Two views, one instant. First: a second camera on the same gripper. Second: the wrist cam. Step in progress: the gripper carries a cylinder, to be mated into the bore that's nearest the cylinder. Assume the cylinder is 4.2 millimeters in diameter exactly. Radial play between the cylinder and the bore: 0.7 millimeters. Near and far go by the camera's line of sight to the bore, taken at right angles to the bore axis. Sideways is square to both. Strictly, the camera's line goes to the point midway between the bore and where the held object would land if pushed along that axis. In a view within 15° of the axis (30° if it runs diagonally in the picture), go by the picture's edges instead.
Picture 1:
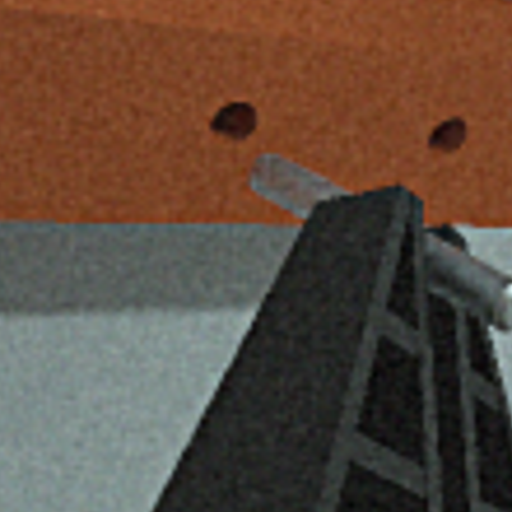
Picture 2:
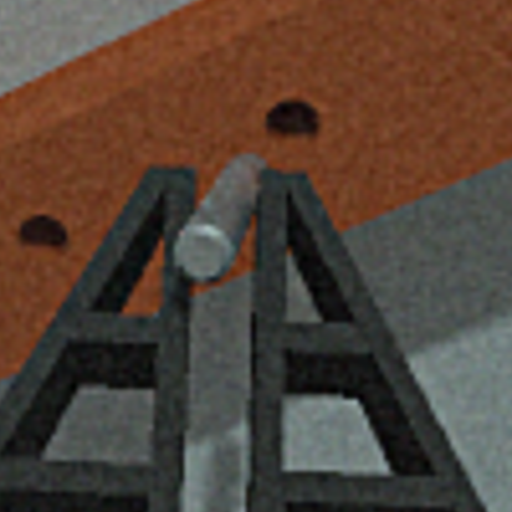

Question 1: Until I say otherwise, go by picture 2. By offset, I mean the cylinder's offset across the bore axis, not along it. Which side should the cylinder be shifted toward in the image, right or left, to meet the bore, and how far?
Right, 3.7 mm

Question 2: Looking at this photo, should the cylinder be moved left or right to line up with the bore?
It should be moved right.

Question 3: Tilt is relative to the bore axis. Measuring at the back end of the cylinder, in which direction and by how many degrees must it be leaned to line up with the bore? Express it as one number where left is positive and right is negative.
-4°

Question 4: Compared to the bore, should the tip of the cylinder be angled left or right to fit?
Left.

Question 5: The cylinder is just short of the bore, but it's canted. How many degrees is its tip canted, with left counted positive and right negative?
-4°

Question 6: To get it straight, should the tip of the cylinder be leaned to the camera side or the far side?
Lean it 17° to the camera side.

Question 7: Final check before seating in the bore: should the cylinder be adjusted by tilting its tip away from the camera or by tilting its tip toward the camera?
It should be adjusted by tilting its tip 17° toward the camera.

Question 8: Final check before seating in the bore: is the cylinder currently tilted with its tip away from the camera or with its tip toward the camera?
It is tilted with its tip 17° away from the camera.
